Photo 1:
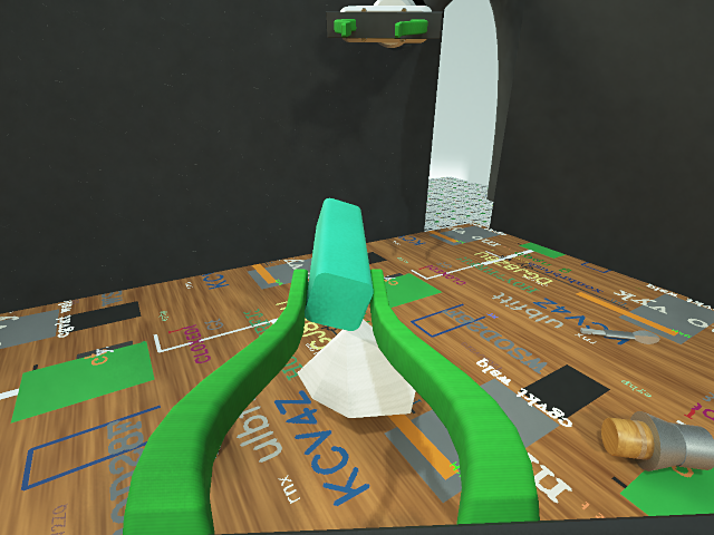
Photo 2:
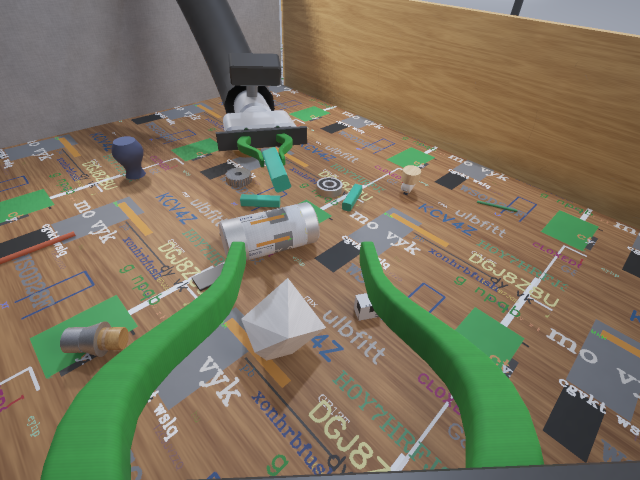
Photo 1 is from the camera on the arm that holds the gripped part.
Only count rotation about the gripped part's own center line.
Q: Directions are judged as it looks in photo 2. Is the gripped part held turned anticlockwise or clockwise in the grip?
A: anticlockwise
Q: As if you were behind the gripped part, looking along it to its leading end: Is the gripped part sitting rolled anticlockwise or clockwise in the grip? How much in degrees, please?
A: clockwise, 16.8 degrees
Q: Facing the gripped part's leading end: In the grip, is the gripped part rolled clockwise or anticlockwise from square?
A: anticlockwise
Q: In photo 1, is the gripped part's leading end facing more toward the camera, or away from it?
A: away
